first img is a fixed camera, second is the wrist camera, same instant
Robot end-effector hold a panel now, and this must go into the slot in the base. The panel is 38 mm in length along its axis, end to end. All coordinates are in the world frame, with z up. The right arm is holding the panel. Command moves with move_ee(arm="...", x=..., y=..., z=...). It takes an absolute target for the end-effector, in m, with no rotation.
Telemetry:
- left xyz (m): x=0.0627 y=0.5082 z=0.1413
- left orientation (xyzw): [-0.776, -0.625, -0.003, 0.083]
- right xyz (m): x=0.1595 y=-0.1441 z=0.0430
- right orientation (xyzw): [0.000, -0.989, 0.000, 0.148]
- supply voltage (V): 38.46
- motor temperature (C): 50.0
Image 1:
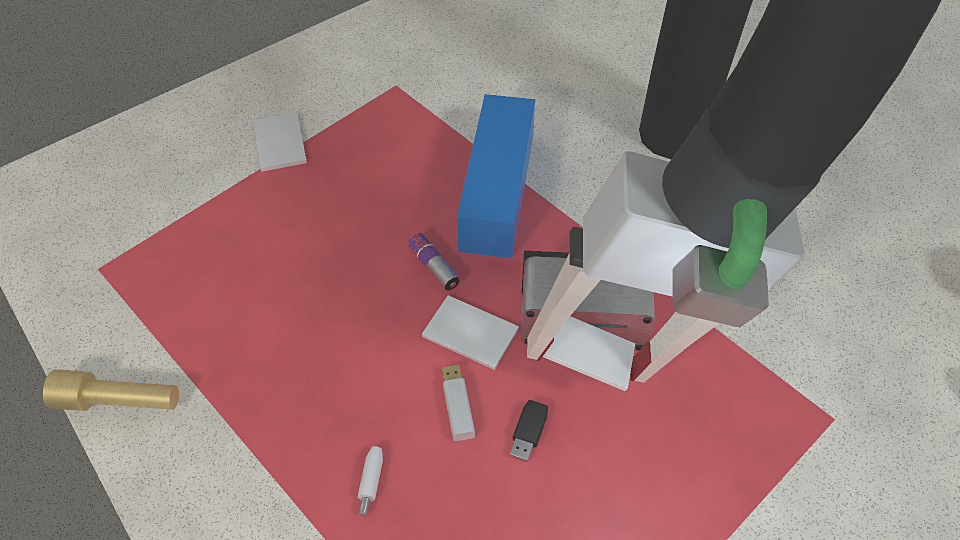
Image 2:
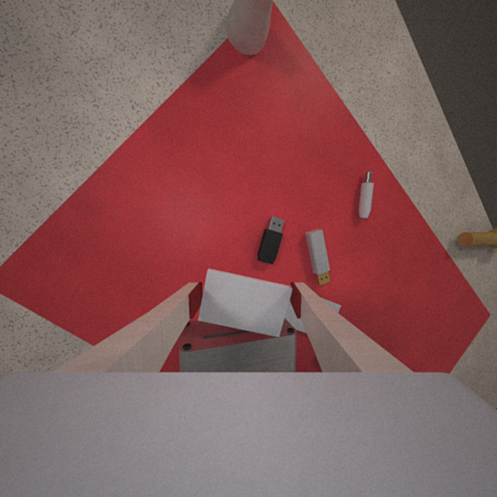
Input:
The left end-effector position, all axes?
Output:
x=0.0627 y=0.5082 z=0.1413
